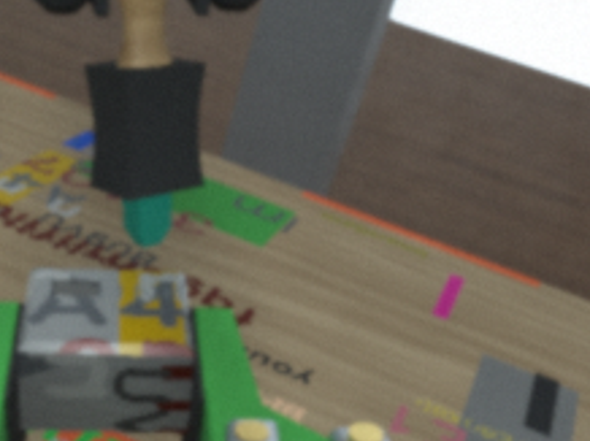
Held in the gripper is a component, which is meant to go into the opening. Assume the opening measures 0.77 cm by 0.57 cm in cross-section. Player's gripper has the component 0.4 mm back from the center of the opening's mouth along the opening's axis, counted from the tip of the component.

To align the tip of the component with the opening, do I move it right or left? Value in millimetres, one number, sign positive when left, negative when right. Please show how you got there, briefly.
Tip at (147, 244), opening at (75, 286)
Gap along the axis ≈ 0.4 mm
Pushed straight in, it lands at (147, 246)
Its miss has a component of 70.7 px right
Scale that way ≈ 5.76 px/mm
Offset = 70.7 / 5.76 = 12.3 mm
Final answer: 12.3
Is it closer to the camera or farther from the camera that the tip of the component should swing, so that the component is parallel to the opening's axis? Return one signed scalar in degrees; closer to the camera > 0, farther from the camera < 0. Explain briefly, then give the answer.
If it were straight, the component would be seen about 64° from end-on
It's seen about 72° from end-on
Its back end leans 72 - 64 = 8° farther from the camera, so its tip points closer to the camera
Final answer: -8
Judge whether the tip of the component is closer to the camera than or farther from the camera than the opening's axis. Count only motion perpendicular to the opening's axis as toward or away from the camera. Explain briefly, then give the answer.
Tip at (147, 244), opening at (75, 286)
Gap along the axis ≈ 0.4 mm
Pushed straight in, it lands at (147, 246)
Its miss has a component of 42.9 px farther from the camera
Scale that way ≈ 2.66 px/mm
Offset = 42.9 / 2.66 = 16.1 mm
Final answer: Farther
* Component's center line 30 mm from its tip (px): (144, 64)
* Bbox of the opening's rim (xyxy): [51, 278, 99, 295]
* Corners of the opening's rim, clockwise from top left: (53, 278), (99, 279), (98, 295), (51, 294)
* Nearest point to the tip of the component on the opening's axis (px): (75, 284)
